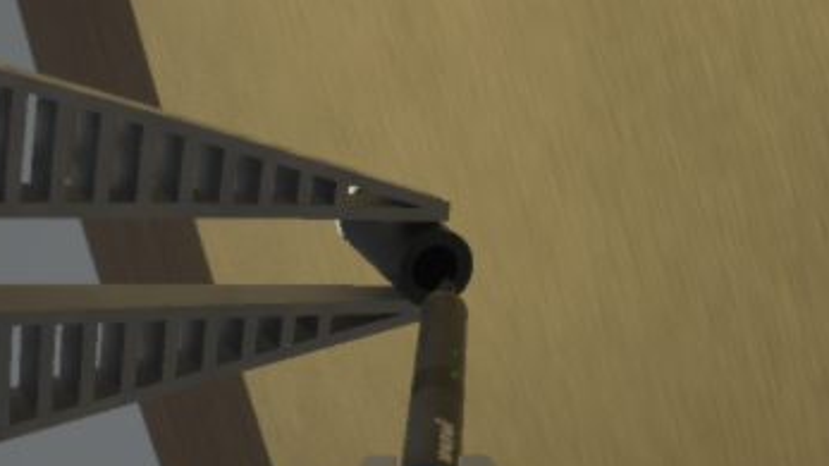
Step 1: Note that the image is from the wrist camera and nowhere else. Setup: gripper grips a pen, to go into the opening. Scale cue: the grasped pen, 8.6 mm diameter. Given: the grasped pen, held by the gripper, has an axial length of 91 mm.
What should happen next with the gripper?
Swing the pen's tail end 24° to the right, pivoting on its leading end. Then slide it straight in.
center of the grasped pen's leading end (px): (447, 278)
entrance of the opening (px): (436, 269)
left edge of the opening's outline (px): (413, 272)
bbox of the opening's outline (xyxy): [413, 246, 458, 292]
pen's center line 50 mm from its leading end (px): (437, 389)
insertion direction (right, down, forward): [-0.37, -0.39, 0.85]
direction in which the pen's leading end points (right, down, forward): [0.04, -0.43, 0.90]
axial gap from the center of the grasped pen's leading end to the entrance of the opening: 5.6 mm
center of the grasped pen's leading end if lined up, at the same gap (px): (446, 278)
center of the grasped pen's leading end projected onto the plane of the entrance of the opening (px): (437, 269)
